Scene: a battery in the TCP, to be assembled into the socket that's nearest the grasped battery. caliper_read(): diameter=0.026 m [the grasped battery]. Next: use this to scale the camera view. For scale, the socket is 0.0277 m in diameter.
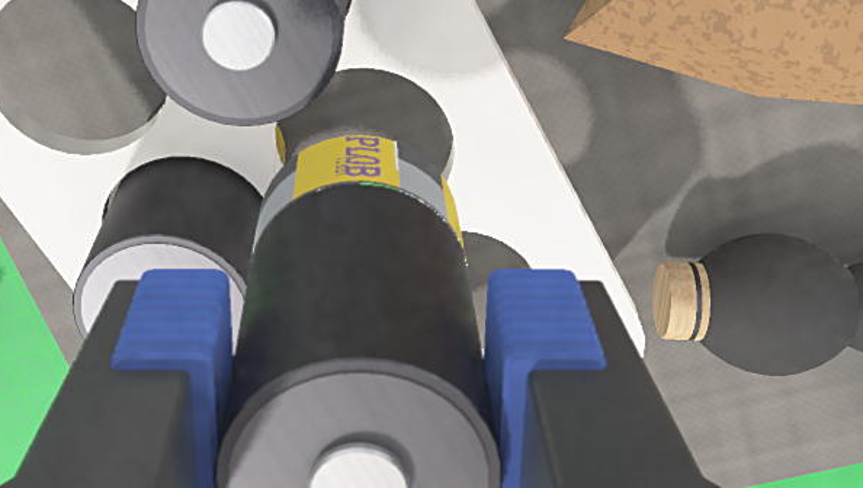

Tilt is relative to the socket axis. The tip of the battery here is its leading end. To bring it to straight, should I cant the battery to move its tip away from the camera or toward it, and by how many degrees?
Tip toward the camera, 4°

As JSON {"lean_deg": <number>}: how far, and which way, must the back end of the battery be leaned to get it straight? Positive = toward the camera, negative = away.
{"lean_deg": -4}

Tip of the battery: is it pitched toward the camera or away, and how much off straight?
Away, 4°

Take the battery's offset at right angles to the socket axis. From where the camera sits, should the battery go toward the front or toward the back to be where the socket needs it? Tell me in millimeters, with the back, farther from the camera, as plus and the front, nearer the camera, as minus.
+2 mm

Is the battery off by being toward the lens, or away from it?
Toward the lens, 2 mm.
